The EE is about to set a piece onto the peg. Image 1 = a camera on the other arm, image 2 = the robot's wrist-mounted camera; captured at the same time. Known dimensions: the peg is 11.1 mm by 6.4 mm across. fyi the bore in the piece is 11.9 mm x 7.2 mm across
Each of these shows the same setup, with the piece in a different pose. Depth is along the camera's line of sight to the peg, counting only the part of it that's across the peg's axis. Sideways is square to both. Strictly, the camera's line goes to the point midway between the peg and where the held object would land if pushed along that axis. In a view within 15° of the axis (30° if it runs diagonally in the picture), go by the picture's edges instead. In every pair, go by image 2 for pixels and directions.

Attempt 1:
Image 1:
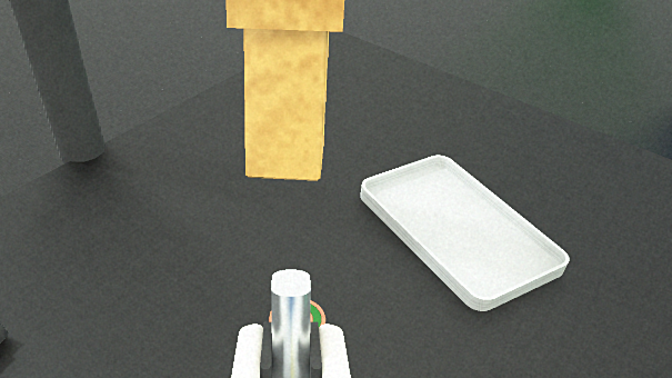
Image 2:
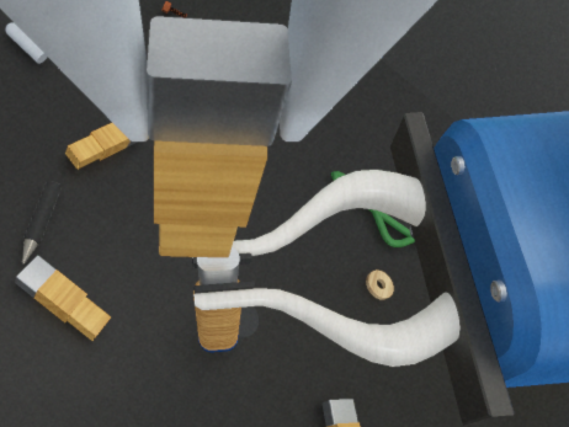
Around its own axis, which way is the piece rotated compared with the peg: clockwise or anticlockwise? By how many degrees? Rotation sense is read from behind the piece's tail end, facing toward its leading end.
4° clockwise

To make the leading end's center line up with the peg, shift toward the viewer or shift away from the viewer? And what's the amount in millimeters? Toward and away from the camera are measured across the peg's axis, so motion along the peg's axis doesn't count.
0.9 mm away

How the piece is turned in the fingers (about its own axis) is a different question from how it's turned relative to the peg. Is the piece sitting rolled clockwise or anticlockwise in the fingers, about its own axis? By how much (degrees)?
0°

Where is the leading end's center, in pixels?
[194, 234]

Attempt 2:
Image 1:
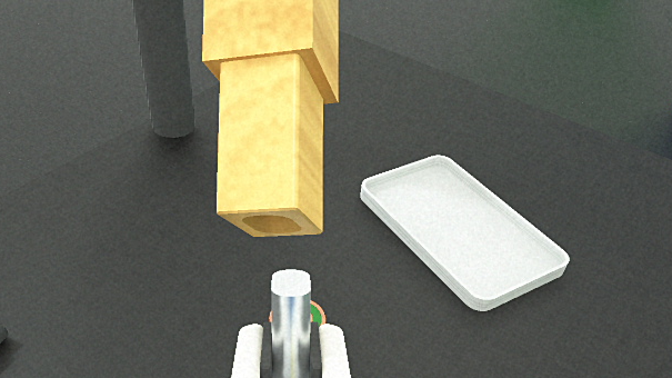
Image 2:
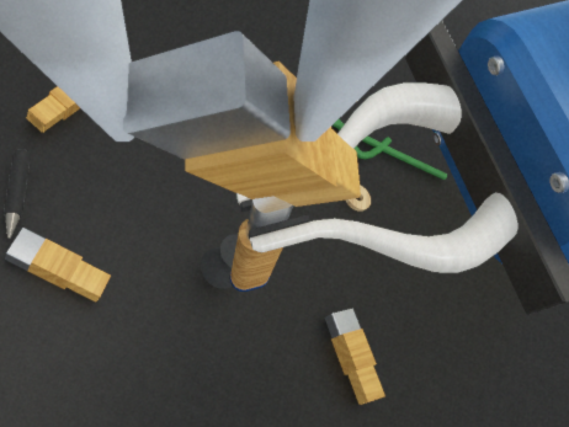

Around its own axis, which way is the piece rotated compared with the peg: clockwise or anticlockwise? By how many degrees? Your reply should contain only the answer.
15° clockwise

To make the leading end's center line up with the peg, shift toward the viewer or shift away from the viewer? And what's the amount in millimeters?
4.1 mm toward

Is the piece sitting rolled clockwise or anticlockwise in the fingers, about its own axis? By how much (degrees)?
2° anticlockwise

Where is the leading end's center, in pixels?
[324, 178]

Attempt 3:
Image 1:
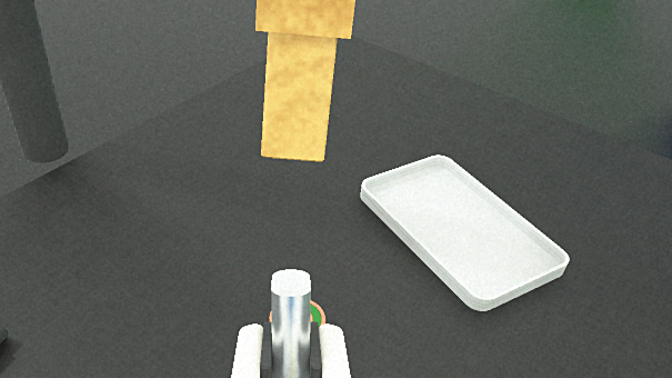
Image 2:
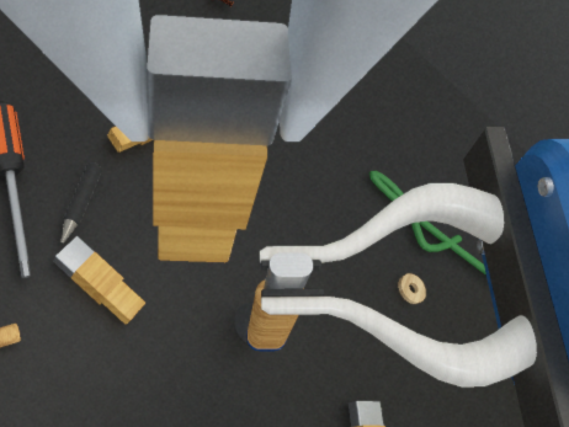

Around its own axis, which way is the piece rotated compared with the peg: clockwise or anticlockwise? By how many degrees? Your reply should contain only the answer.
0°

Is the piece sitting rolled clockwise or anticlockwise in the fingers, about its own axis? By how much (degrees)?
0°

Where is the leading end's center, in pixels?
[193, 238]

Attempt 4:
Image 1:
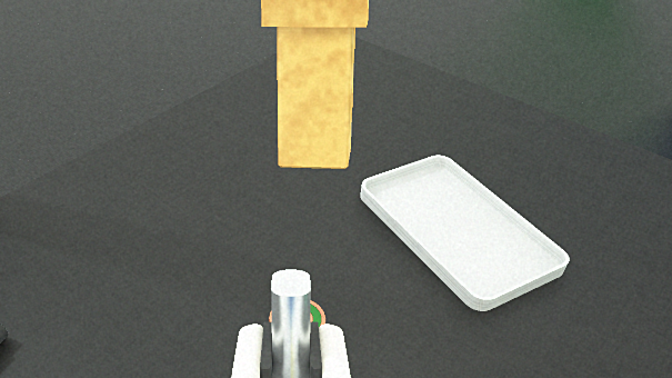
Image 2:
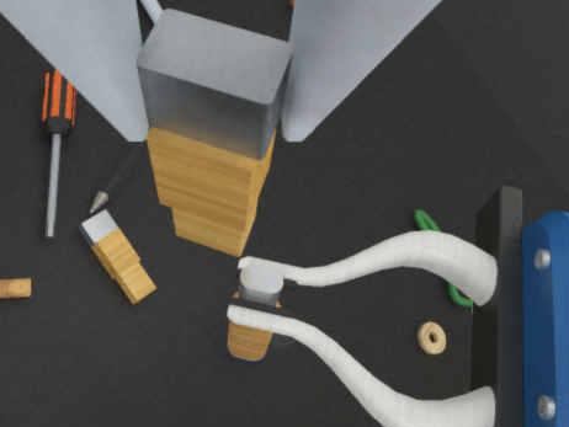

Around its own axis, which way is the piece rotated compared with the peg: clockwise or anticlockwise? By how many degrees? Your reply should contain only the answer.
7° clockwise

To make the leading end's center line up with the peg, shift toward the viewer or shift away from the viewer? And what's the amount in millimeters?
6.0 mm toward

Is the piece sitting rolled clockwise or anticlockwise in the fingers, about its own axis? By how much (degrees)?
20° clockwise

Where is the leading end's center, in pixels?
[215, 225]

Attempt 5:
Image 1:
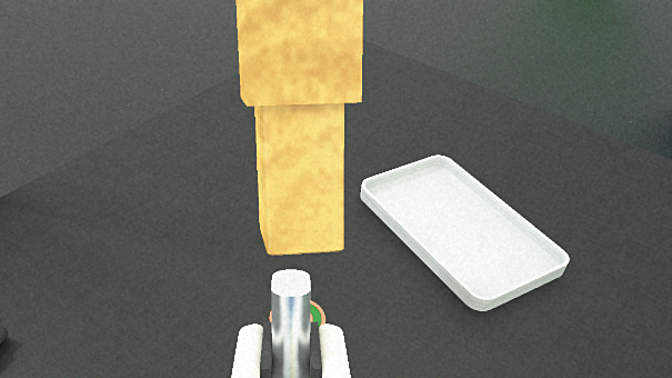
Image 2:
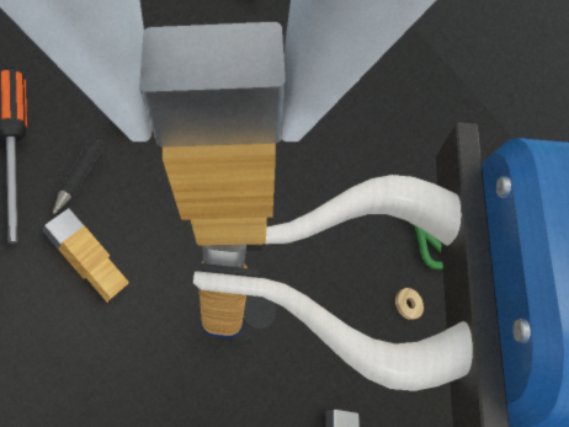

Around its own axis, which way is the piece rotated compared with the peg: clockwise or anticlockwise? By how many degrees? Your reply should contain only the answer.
7° anticlockwise

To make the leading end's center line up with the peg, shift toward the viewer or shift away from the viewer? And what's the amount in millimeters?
1.2 mm toward

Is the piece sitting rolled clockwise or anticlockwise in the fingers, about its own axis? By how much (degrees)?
0°

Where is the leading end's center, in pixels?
[231, 222]

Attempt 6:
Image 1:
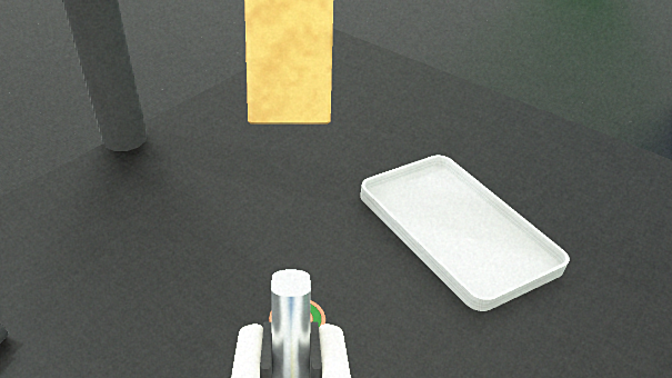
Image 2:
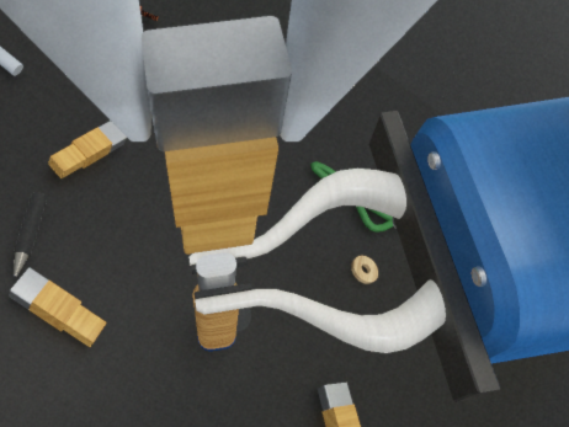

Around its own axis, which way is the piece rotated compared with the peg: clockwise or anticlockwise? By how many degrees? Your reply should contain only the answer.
0°

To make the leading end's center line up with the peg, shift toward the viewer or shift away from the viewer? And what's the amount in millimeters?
0.3 mm away

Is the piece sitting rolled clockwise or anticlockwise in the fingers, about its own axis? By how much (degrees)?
9° anticlockwise

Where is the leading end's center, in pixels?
[215, 227]
